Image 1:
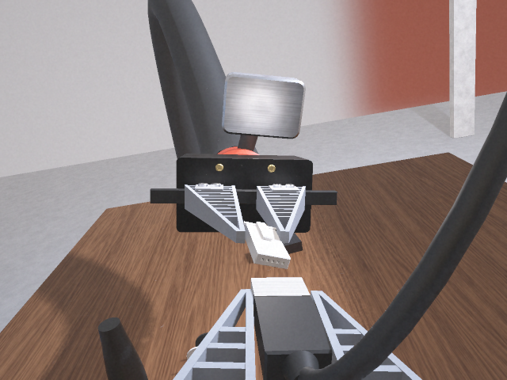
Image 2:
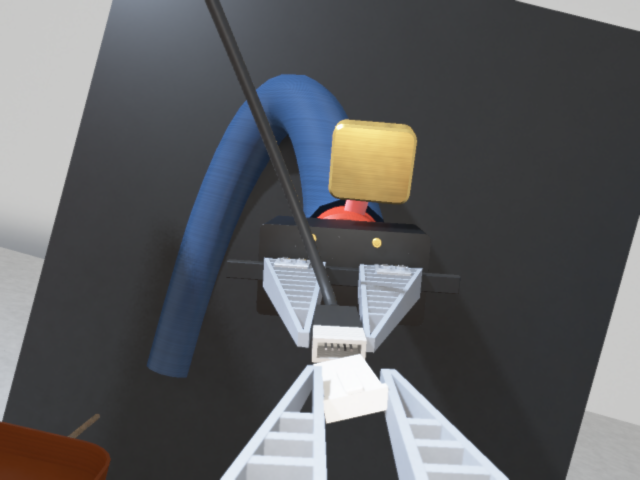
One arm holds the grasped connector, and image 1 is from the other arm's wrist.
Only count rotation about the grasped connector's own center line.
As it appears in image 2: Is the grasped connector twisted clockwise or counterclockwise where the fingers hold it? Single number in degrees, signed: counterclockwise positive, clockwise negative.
+14
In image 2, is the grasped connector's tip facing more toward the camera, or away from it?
Away
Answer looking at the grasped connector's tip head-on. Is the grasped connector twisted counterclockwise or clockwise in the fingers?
Clockwise
